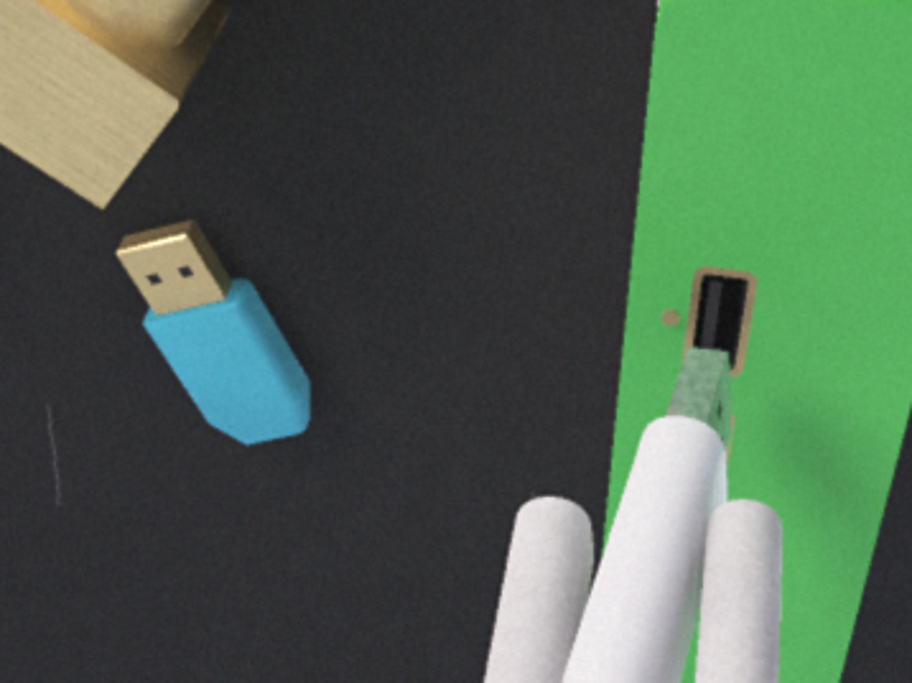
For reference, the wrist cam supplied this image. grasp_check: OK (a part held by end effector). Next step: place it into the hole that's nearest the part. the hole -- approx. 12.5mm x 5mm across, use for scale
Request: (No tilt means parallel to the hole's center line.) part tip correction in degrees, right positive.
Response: -8.4

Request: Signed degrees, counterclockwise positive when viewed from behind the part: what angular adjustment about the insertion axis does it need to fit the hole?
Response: -8.3

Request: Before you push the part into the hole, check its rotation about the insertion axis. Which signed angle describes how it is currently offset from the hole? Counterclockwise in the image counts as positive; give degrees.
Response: +8.3°

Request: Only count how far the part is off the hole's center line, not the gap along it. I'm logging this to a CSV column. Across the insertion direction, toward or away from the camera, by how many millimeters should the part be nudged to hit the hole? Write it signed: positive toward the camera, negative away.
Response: 3.6

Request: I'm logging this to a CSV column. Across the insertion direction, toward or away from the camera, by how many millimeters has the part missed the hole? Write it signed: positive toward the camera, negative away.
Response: -3.6

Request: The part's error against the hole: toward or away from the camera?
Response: Away

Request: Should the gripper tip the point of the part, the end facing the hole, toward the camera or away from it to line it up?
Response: Away from it

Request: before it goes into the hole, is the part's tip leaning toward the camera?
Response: yes

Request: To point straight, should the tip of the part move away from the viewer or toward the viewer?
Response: away
